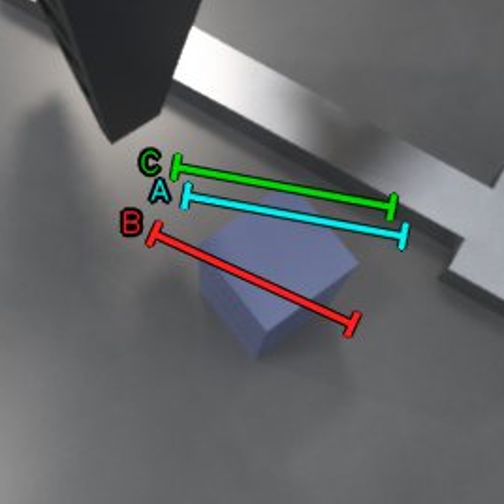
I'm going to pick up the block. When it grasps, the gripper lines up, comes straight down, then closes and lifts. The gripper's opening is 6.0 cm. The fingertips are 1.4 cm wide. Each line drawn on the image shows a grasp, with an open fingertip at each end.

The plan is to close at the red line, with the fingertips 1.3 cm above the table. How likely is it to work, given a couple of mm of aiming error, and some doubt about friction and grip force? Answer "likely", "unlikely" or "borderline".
likely
